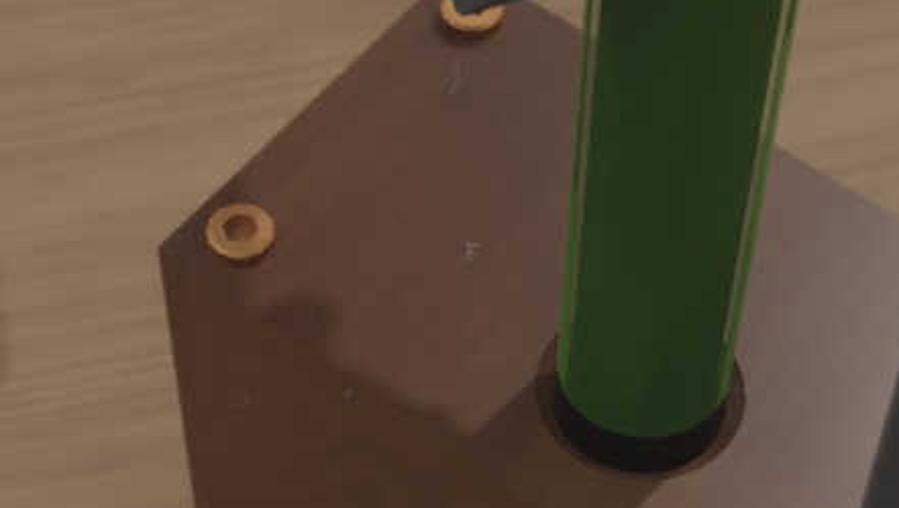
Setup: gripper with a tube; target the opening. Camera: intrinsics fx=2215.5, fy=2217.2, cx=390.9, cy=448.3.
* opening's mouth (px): (640, 389)
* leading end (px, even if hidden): (642, 373)
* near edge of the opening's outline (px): (626, 463)
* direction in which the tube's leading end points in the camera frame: [0.02, 0.56, 0.83]
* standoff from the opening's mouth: 2.5 mm
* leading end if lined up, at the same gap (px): (643, 374)
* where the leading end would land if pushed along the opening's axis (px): (639, 388)

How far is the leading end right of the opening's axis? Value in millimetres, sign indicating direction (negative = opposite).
-0.1

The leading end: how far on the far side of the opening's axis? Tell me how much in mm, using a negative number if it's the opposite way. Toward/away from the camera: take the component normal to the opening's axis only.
0.1

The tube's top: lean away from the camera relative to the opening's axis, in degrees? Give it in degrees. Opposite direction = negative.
3

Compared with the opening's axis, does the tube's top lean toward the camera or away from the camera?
away

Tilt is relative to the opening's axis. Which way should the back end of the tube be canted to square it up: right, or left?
It should be canted right.

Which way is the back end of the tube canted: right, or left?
It's canted left.
